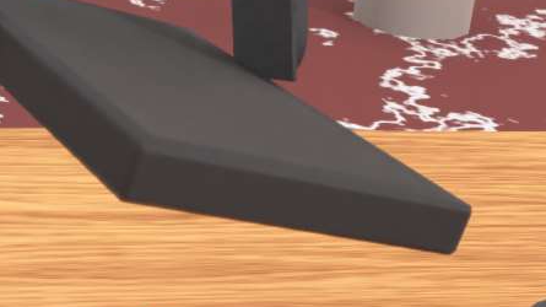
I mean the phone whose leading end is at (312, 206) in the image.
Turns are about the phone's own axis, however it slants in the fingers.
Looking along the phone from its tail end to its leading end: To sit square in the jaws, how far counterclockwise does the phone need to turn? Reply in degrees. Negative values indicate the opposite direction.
-16
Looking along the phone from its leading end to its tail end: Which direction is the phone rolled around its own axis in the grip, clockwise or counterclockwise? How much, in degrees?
16° clockwise
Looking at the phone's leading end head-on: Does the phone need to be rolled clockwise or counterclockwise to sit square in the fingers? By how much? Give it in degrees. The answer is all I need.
16° counterclockwise
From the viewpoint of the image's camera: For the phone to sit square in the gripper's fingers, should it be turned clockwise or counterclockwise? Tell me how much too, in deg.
16° counterclockwise
